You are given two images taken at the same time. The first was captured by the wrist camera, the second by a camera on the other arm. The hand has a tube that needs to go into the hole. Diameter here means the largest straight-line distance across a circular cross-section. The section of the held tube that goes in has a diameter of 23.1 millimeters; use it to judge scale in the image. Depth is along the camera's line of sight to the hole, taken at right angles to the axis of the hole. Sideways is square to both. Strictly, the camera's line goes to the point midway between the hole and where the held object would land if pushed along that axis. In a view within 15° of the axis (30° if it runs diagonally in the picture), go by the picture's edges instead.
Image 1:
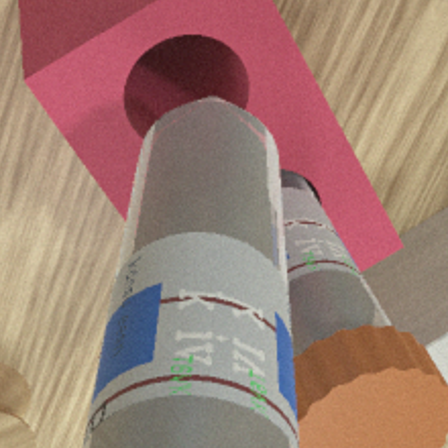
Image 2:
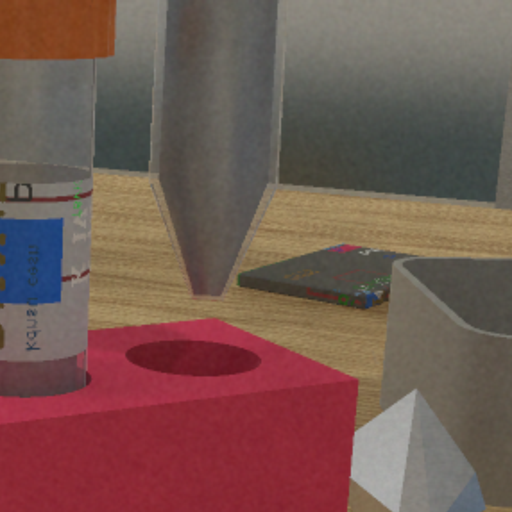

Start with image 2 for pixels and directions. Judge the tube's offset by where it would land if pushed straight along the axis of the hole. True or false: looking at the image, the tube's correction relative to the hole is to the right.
False

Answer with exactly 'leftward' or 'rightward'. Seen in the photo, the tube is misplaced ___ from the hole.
rightward

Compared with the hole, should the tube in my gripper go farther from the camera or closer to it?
It should go farther from the camera.

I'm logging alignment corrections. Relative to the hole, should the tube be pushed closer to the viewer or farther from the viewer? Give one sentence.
It should be pushed farther from the viewer.

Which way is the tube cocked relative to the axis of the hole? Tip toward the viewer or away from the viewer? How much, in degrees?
toward, 13.7°

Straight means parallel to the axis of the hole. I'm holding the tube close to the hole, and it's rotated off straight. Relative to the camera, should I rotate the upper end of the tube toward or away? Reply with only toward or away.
toward
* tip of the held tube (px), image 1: (212, 110)
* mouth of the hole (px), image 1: (187, 94)
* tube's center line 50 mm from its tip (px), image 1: (202, 265)
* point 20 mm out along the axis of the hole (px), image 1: (208, 141)
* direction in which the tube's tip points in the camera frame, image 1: [-0.01, -0.42, 0.91]
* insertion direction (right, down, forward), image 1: [-0.24, -0.42, 0.87]
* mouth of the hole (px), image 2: (193, 357)
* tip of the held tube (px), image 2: (207, 299)
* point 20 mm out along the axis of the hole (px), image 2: (199, 251)
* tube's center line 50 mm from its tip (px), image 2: (221, 20)
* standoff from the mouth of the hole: 12 mm
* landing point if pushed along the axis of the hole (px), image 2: (203, 361)
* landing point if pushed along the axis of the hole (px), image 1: (200, 85)

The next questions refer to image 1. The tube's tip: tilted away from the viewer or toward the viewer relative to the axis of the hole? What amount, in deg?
away, 5.8°

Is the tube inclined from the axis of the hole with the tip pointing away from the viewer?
yes
